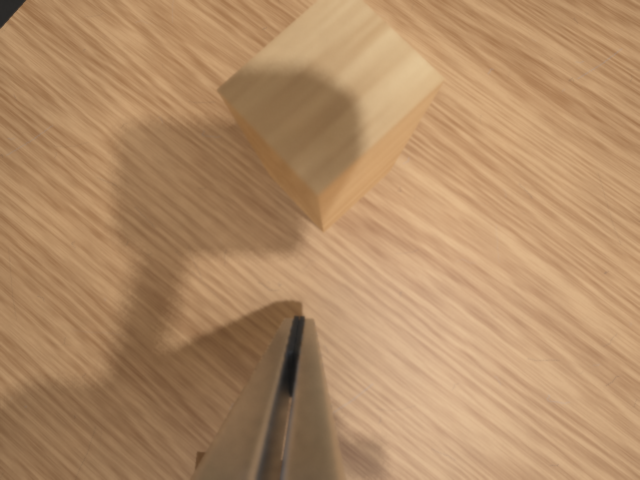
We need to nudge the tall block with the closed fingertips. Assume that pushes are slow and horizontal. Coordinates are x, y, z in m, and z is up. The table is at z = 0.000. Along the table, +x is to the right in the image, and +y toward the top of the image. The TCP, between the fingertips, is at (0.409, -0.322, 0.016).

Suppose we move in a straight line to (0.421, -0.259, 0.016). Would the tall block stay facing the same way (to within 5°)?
No

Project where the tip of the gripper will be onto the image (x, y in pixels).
(335, 159)

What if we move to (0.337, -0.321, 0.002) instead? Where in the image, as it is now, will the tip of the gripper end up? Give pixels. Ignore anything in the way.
(122, 326)
